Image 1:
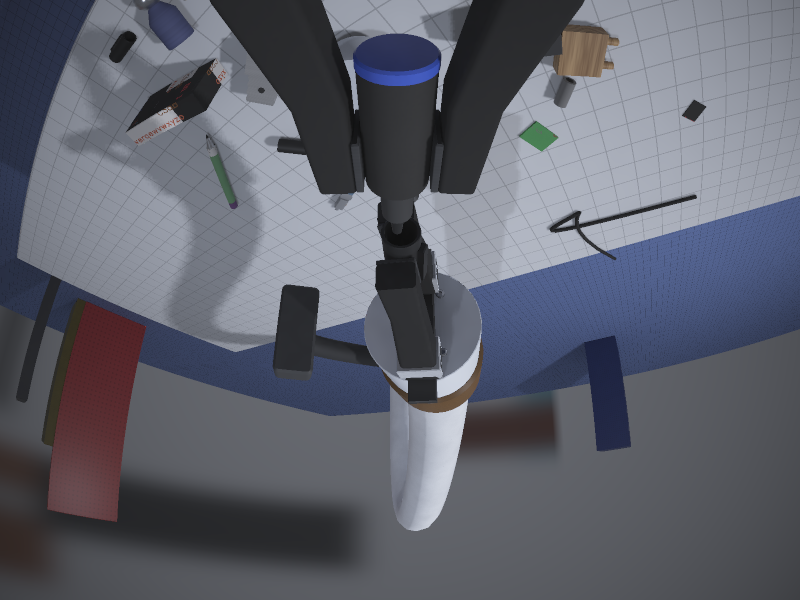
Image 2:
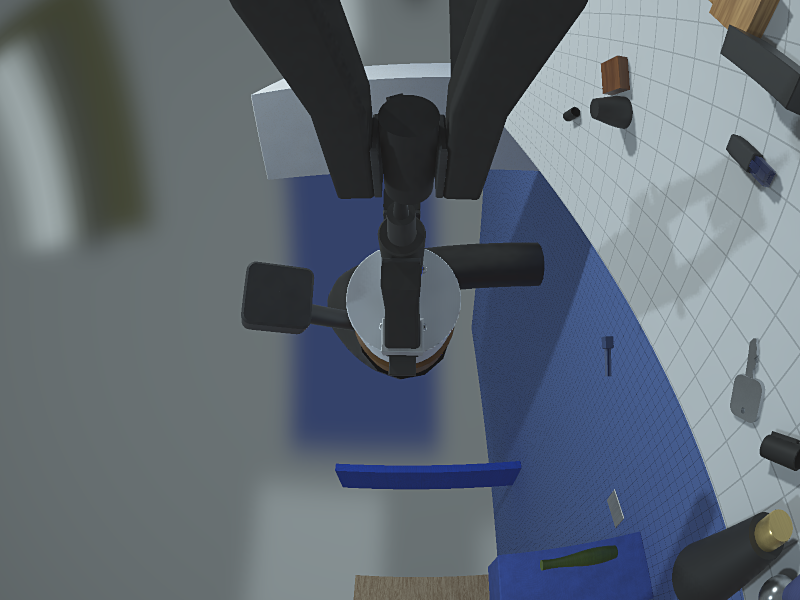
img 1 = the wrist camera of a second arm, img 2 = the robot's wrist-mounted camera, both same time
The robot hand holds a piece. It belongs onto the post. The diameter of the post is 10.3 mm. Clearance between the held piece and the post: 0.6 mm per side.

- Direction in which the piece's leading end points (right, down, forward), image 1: [-0.05, -0.40, -0.91]
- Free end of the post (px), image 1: x=397, y=230
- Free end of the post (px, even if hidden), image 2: x=400, y=196
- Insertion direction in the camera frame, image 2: [0.02, 0.26, 0.97]
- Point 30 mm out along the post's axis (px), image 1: x=397, y=273

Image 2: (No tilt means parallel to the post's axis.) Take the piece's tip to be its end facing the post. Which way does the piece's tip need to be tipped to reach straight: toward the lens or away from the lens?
Away from the lens, by 3°.

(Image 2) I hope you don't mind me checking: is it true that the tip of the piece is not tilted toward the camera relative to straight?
No
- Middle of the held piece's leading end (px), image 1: x=401, y=231
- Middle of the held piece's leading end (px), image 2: x=408, y=185
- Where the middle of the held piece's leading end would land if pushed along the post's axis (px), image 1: x=401, y=224
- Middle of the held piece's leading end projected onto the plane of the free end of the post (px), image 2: x=408, y=192

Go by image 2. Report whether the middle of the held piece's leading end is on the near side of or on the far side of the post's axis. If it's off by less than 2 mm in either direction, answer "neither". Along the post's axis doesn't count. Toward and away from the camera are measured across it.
neither

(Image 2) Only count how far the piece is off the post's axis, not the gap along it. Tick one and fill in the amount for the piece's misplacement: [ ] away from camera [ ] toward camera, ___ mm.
Away from camera, 1.3 mm
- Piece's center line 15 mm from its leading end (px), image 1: x=402, y=253
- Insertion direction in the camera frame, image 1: [0.00, -0.40, -0.92]
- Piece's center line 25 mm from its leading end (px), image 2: x=408, y=124
